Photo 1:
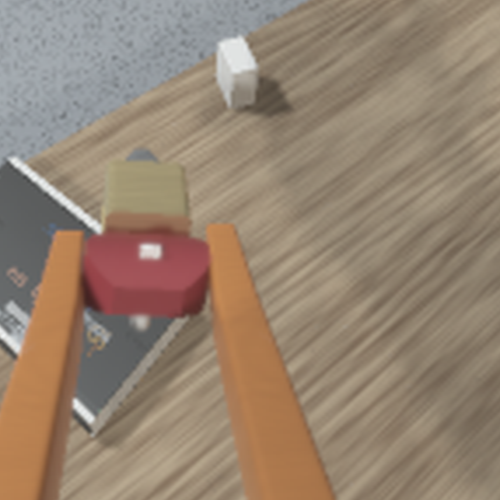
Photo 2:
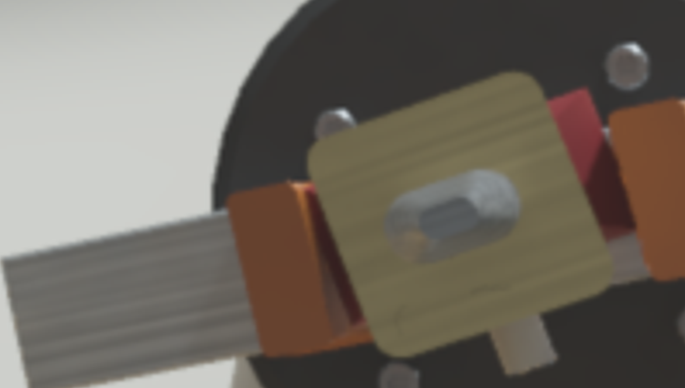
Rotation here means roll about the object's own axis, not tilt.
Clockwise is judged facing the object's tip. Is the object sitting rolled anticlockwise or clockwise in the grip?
anticlockwise

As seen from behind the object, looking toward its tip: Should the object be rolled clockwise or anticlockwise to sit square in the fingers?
anticlockwise

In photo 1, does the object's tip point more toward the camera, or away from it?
away

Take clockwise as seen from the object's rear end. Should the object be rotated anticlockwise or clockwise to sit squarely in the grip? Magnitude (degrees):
anticlockwise, 7°
